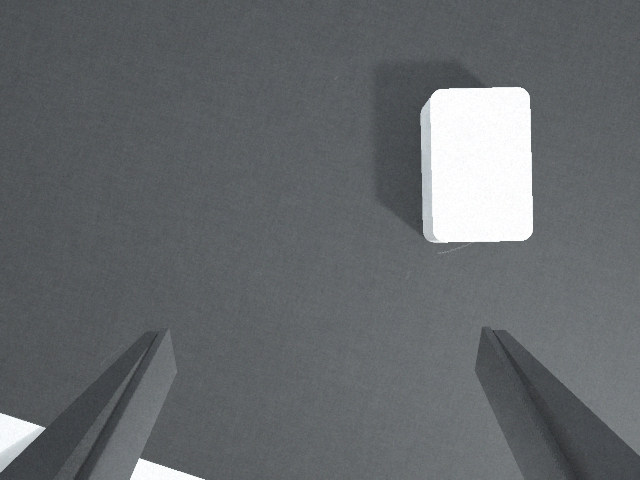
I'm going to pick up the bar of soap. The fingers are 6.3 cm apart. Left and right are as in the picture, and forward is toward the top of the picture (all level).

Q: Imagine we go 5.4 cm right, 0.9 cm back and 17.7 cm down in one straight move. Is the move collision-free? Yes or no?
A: No
